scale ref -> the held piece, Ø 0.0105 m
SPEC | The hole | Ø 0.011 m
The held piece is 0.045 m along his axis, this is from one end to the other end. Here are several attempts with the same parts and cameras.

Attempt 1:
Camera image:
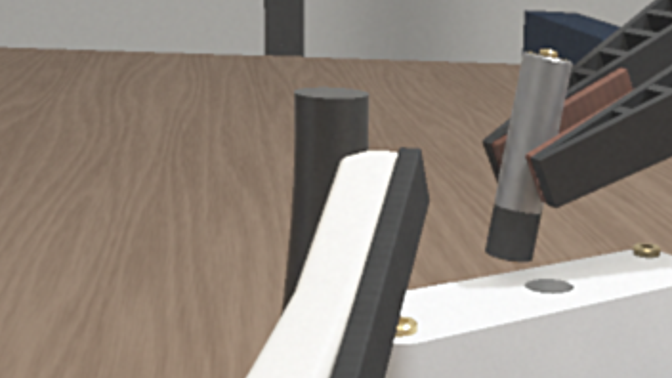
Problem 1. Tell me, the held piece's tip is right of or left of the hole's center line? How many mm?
9.2 mm left
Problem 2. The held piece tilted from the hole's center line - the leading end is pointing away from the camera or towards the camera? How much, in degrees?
6° towards

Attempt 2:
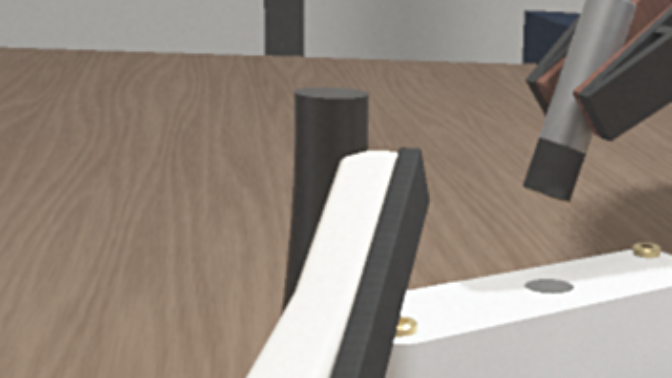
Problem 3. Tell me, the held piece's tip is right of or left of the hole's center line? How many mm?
1.8 mm left
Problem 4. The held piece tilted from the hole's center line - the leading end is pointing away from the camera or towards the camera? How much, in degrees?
13° towards

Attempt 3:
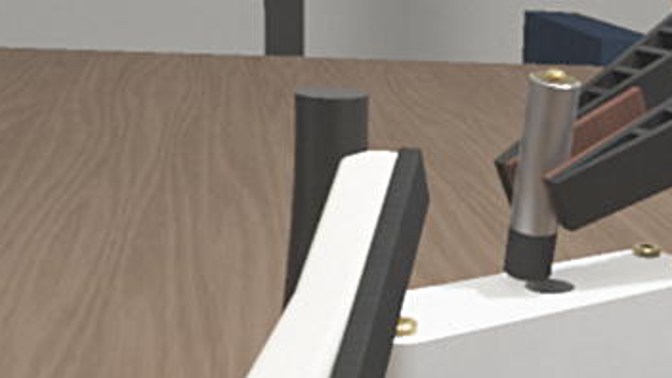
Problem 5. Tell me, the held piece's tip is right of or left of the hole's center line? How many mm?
5.0 mm left
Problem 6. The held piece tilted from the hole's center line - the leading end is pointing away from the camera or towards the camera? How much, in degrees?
7° away

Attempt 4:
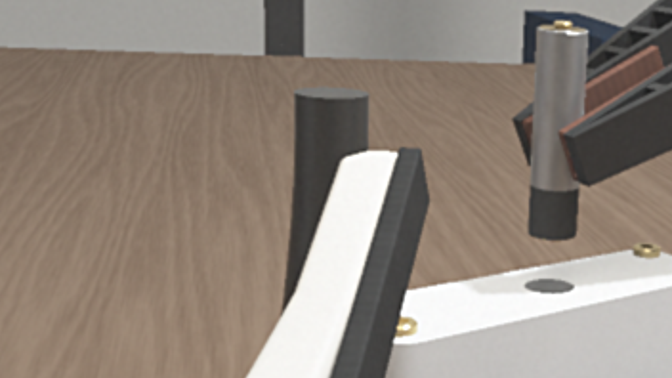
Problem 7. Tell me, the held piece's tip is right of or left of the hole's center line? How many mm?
0.0 mm
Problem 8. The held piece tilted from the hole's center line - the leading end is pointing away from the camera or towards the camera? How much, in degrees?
0°

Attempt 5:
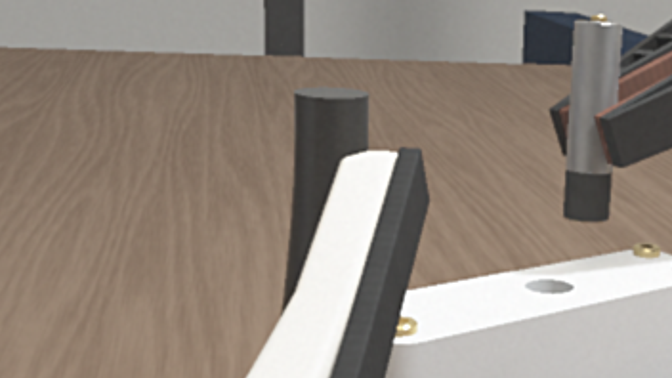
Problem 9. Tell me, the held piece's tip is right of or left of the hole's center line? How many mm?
7.2 mm right
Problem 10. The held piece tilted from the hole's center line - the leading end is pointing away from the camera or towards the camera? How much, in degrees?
5° towards

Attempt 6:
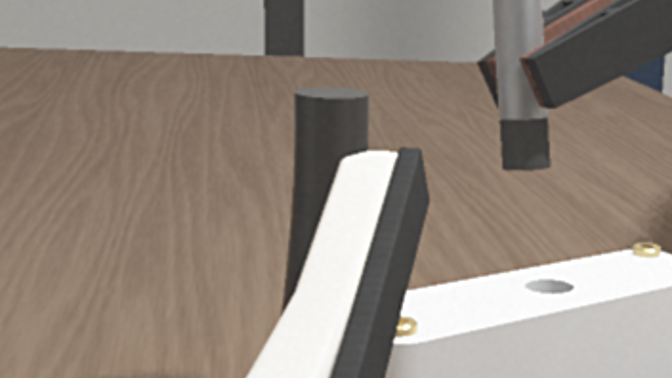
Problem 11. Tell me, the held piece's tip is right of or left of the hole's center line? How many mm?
6.2 mm left
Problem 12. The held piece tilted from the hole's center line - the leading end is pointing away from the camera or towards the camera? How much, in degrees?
8° towards

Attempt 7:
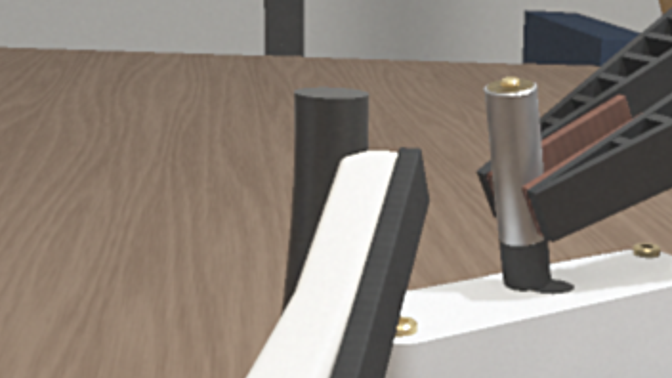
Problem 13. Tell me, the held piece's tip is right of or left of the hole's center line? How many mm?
4.8 mm left
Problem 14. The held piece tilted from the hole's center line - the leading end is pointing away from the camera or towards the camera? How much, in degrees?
9° away
